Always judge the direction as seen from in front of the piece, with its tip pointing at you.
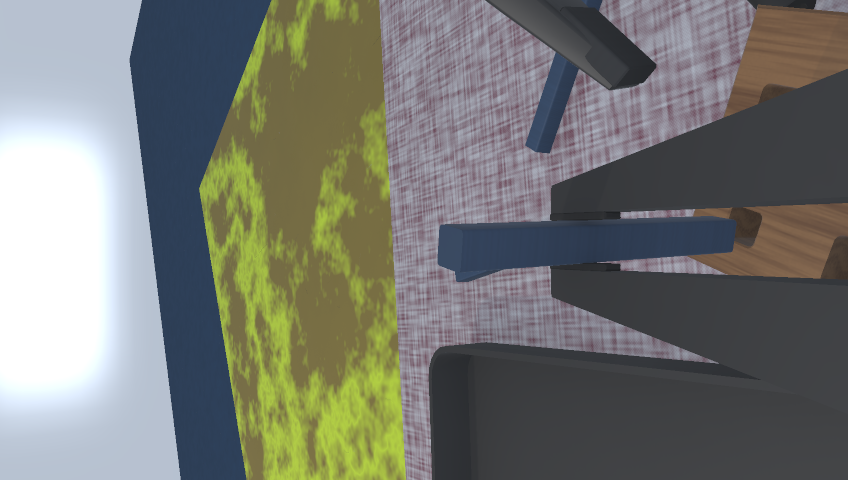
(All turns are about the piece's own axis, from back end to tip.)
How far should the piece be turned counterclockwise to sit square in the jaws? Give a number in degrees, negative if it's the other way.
-10

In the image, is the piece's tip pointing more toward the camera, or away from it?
Away
